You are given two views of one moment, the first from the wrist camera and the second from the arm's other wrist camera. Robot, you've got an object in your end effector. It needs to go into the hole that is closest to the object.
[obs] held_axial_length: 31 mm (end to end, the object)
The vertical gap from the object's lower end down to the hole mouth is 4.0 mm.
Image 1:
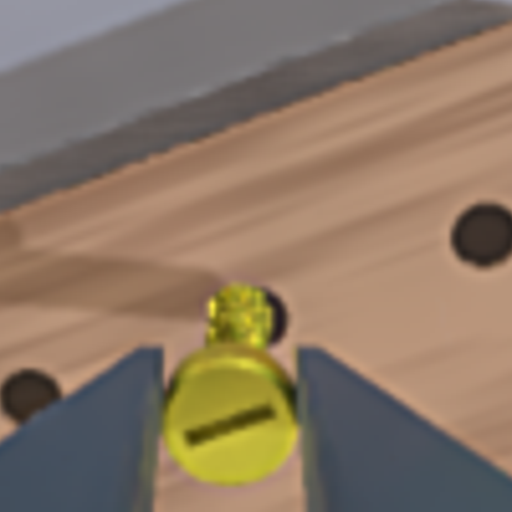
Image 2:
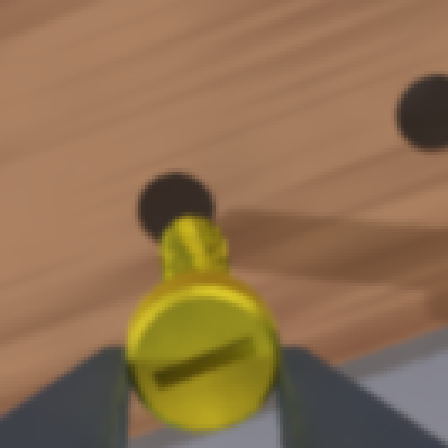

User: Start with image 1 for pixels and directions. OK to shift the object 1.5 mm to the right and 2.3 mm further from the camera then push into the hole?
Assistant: Yes. It's already straight, so go ahead.
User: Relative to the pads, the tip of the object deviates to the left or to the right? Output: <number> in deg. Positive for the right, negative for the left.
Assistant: 2
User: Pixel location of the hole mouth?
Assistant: (254, 320)
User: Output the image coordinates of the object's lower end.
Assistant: (239, 310)
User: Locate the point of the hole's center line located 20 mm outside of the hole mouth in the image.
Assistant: (257, 388)
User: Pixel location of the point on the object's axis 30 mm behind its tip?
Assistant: (229, 421)
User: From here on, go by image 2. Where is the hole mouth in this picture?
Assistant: (175, 210)
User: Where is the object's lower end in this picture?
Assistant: (193, 247)
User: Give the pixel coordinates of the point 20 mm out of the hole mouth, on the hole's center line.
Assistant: (172, 273)
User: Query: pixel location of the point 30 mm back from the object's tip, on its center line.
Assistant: (204, 359)
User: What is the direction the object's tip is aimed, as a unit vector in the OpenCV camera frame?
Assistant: [-0.03, -0.34, 0.94]
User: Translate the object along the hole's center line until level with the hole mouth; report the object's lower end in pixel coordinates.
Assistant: (193, 235)
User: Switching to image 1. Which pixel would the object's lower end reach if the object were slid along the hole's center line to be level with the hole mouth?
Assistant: (238, 298)
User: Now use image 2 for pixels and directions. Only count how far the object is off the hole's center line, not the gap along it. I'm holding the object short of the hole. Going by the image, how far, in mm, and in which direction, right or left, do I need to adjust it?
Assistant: 1.6 mm, left
